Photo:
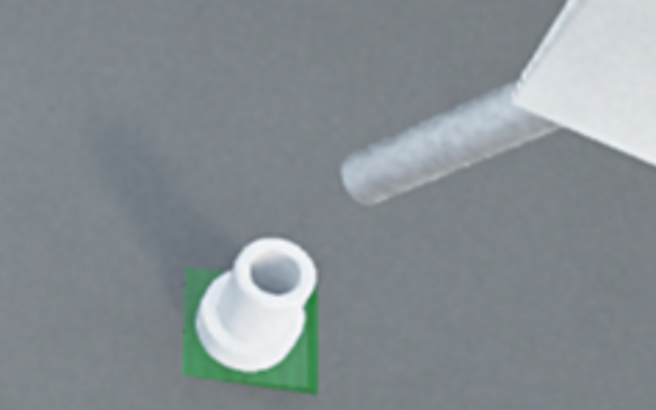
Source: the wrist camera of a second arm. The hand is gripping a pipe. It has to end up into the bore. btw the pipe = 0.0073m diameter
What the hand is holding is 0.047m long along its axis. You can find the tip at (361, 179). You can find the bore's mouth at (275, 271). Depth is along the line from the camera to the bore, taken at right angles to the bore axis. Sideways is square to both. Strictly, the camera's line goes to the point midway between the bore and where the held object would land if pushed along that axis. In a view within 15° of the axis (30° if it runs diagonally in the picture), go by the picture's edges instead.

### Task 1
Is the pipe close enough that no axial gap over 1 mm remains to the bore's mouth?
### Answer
No
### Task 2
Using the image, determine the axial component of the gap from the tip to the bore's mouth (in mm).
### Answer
27.6
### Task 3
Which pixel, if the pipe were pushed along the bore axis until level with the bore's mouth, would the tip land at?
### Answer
(307, 268)
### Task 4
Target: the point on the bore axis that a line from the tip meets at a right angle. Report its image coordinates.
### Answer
(325, 183)
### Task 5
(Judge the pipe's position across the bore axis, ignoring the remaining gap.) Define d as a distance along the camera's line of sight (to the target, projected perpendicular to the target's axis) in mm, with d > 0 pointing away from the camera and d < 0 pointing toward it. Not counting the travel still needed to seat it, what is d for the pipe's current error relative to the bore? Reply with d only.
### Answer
3.0
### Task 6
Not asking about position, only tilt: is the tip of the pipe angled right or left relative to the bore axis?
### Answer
Left
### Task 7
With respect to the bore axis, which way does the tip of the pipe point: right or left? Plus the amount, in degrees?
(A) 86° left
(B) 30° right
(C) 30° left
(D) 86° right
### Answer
C
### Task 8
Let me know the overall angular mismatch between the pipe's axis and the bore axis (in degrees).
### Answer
33
